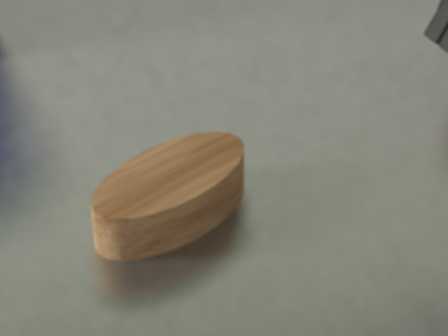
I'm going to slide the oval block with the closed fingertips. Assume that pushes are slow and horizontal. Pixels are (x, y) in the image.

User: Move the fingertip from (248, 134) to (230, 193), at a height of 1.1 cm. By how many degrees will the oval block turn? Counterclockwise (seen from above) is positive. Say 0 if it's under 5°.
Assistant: -26

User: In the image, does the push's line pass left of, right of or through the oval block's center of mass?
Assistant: Right of it

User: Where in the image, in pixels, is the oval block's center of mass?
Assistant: (169, 195)

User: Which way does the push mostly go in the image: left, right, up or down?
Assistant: down
